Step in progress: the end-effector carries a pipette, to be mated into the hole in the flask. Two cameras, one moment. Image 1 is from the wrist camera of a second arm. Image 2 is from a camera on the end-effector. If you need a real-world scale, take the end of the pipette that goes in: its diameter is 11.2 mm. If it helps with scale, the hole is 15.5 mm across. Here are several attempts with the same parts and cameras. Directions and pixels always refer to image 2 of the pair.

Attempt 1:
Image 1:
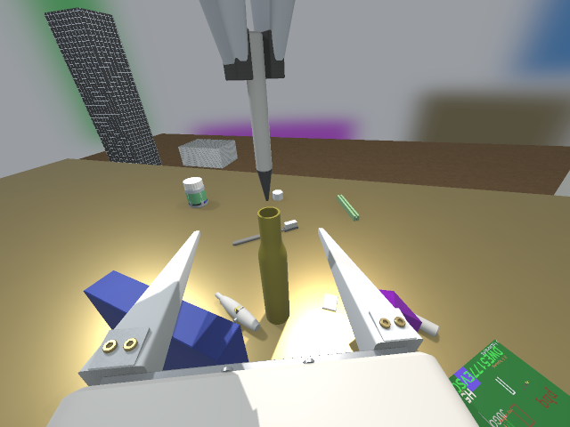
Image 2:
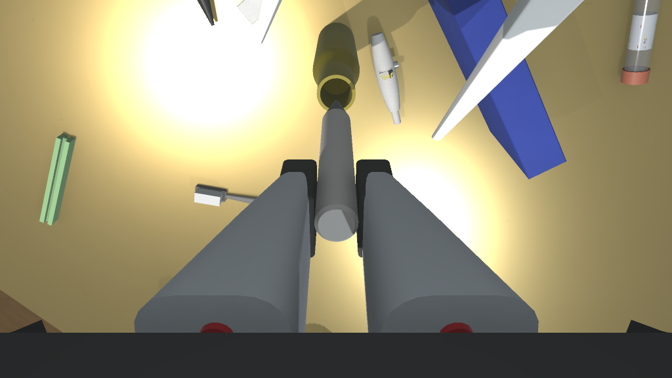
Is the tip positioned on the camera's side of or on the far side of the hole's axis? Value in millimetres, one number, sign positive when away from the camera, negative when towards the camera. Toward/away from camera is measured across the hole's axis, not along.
0.6

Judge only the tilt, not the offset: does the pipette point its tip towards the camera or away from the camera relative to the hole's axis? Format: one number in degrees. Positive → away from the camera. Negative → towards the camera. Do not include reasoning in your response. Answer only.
0

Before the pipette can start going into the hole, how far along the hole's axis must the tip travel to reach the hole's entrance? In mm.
10.8 mm

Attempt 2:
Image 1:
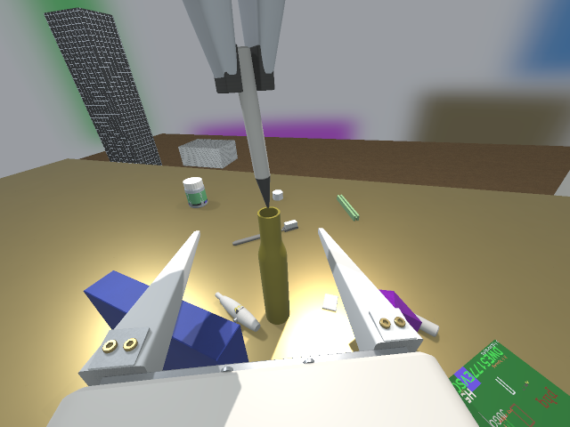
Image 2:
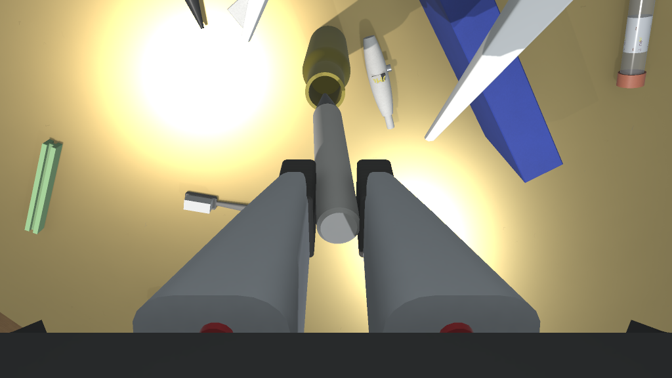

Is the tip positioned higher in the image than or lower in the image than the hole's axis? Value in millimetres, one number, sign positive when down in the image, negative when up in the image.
0.1

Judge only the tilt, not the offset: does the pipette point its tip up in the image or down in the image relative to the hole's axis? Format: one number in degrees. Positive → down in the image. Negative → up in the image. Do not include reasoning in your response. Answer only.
-4

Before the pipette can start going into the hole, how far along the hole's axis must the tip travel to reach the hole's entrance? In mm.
4.8 mm
